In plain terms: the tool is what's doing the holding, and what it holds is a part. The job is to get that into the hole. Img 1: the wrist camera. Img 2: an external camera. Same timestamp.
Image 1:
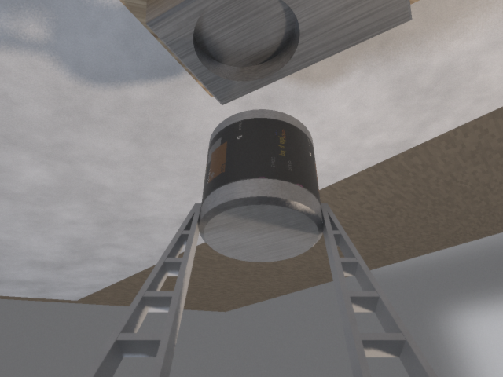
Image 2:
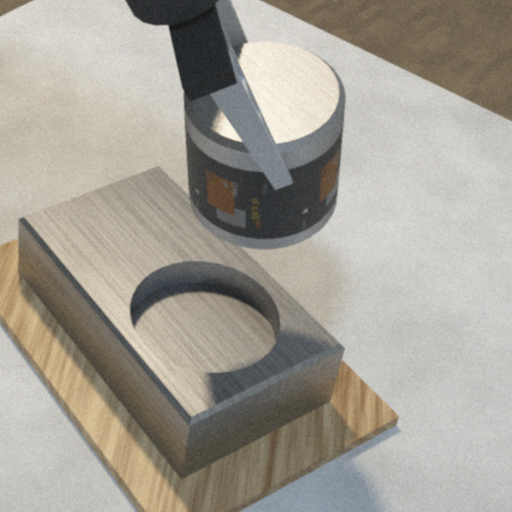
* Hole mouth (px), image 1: (247,41)
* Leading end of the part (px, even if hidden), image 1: (261,146)
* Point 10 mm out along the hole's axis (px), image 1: (249,55)
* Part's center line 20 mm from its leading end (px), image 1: (261,180)
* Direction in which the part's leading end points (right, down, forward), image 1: [0.00, -0.80, 0.60]
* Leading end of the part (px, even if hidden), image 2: (262,195)
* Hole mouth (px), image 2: (204,313)
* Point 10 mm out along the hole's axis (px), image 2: (207,294)
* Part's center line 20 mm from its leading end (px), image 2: (262,154)
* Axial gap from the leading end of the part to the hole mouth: 55.6 mm
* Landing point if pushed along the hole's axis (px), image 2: (240,311)
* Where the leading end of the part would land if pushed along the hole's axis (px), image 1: (248,62)
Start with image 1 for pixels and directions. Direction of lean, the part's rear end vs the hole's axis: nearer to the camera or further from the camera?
Nearer
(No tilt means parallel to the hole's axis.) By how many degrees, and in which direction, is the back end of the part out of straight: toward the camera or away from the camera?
10°, toward the camera
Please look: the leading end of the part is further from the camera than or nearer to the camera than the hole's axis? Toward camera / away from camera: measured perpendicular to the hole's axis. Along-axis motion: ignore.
Further
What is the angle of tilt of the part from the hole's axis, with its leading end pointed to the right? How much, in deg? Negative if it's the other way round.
6
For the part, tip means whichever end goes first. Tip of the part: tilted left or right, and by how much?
Right by 6°
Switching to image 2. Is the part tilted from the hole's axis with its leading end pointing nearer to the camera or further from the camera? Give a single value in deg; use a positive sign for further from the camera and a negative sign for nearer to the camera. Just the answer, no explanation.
9
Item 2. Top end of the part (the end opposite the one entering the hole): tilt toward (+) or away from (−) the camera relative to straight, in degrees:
9°
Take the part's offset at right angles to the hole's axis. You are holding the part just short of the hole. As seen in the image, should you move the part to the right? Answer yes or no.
No
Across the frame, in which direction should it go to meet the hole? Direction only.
left
